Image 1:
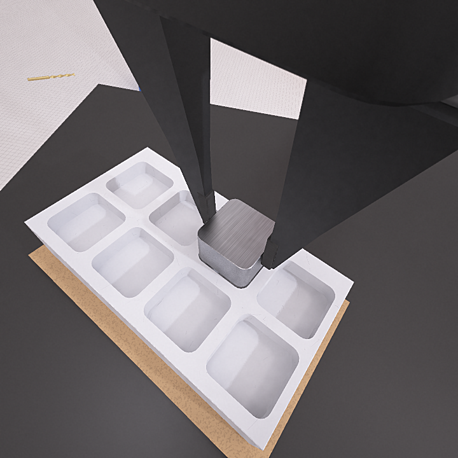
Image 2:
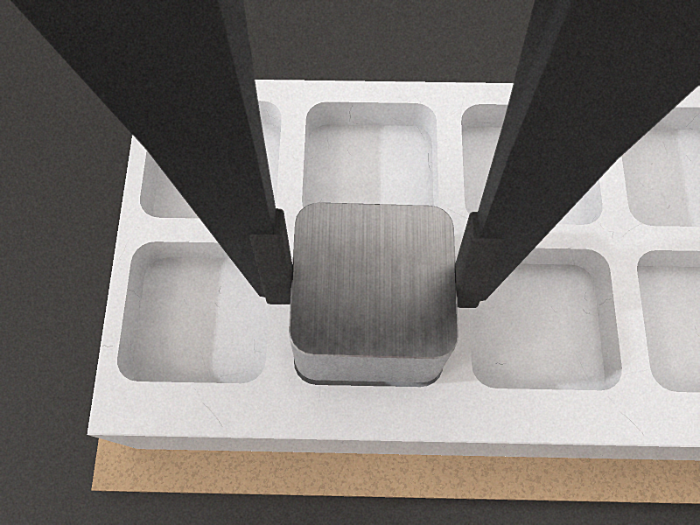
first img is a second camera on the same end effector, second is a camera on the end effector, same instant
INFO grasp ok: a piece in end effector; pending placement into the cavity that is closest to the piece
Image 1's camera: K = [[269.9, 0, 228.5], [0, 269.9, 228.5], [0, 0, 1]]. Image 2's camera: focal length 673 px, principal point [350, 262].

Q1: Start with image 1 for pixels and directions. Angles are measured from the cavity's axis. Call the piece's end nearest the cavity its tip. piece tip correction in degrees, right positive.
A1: -2
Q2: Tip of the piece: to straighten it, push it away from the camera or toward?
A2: Toward
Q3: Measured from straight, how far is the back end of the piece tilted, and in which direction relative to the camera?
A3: 2°, toward the camera
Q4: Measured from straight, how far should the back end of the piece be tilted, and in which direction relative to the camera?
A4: 2°, away from the camera
